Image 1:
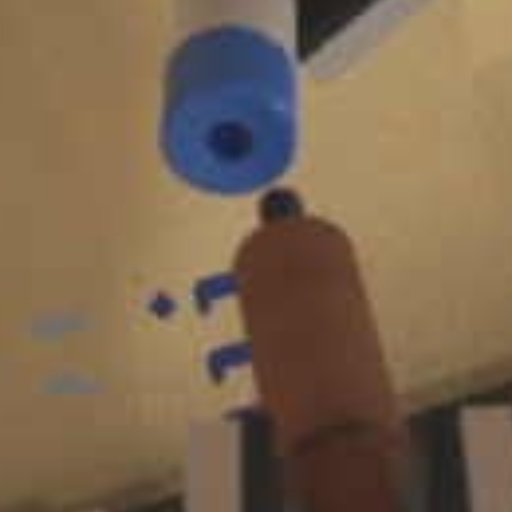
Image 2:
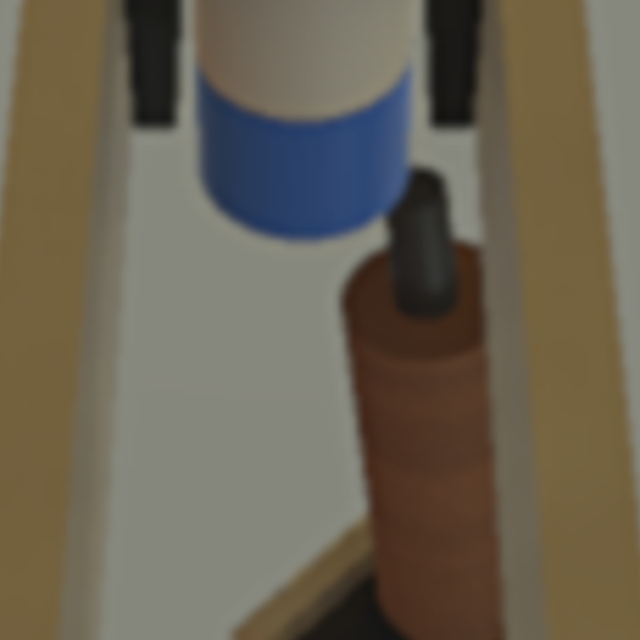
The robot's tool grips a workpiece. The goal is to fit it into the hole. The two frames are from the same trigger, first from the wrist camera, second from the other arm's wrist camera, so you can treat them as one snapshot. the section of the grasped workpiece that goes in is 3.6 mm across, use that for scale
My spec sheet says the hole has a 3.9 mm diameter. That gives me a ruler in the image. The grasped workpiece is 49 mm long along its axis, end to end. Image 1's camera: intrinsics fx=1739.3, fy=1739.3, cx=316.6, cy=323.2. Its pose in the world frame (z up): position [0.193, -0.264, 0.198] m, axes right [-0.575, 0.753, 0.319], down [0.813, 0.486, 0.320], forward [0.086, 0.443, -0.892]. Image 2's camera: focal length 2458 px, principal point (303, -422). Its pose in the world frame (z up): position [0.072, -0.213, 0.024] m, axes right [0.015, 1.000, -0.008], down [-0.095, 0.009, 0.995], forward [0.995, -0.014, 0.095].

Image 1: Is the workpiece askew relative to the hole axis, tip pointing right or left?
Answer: left
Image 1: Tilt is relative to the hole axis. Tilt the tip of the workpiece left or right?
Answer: Right
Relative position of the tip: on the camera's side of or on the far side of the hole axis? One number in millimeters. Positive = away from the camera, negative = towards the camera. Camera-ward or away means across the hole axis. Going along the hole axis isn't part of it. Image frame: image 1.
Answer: 4.3
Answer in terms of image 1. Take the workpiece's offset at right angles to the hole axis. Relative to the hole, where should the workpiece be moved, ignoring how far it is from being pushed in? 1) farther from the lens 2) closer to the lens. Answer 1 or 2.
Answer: 2
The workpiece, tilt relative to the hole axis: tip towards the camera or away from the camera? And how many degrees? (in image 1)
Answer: away, 0.1 deg
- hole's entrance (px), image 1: (228, 143)
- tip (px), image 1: (279, 203)
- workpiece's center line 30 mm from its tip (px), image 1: (343, 468)
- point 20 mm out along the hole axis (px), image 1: (223, 306)
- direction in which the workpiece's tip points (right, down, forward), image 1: [-0.16, -0.65, 0.74]
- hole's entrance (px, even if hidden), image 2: (303, 166)
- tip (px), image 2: (414, 187)
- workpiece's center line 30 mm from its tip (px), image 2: (459, 579)
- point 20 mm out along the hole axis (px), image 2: (303, 416)
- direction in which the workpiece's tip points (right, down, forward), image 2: [-0.11, -0.88, -0.46]
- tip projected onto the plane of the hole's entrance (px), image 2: (415, 158)
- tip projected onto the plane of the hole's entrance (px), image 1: (279, 187)
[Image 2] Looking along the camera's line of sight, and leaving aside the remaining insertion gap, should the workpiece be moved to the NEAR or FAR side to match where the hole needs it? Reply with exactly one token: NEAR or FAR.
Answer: NEAR
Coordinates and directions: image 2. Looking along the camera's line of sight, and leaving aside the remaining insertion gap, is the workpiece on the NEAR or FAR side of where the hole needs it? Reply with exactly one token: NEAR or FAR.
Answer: FAR
